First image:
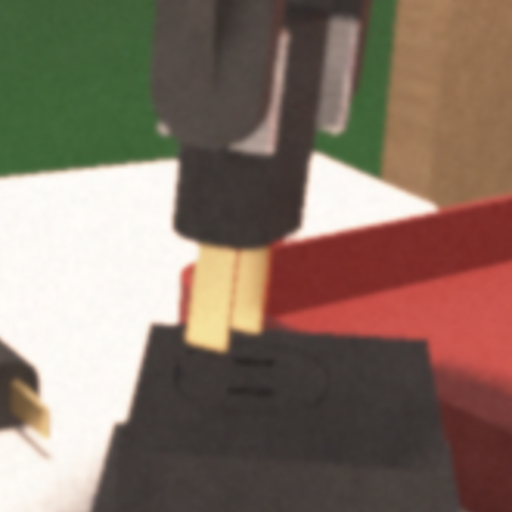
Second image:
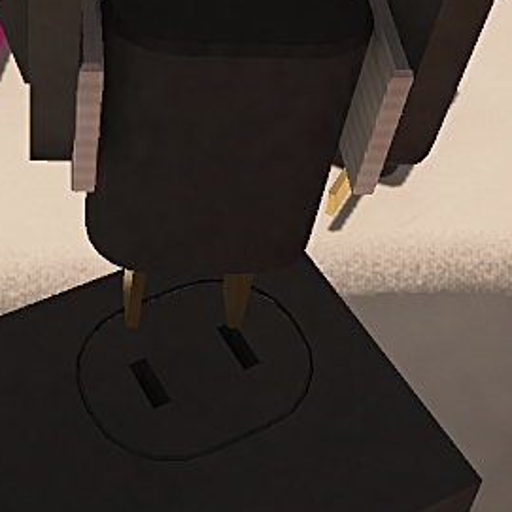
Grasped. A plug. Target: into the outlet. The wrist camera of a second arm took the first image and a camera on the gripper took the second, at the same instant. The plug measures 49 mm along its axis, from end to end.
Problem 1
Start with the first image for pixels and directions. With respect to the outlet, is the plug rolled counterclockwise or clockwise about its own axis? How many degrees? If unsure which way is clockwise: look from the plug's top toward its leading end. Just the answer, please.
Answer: Clockwise, 22°
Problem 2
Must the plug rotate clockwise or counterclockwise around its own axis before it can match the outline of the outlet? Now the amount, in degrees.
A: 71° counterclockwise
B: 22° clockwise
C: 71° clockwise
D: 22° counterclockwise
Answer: D
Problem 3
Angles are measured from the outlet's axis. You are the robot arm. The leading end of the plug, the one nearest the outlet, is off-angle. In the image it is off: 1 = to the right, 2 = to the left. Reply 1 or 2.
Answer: 2
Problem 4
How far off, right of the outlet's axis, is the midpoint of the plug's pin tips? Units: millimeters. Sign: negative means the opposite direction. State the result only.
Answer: -4.5
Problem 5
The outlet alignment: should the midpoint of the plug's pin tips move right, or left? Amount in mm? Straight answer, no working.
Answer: Right, 4.5 mm
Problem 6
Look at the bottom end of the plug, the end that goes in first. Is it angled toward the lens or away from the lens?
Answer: toward
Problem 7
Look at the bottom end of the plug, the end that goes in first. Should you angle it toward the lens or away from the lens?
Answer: away
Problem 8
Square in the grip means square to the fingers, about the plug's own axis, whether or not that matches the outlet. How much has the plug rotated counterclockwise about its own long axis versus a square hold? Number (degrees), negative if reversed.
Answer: 0
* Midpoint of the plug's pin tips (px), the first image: (225, 338)
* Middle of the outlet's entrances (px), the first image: (251, 376)
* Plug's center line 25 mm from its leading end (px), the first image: (243, 177)
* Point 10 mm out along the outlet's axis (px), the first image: (255, 315)
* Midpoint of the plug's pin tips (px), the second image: (180, 308)
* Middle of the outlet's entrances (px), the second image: (194, 363)
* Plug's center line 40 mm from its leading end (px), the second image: (224, 70)
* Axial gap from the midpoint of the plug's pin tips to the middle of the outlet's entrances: 6.0 mm
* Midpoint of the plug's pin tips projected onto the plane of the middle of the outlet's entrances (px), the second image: (179, 336)
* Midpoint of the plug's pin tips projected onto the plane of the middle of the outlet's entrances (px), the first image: (223, 374)
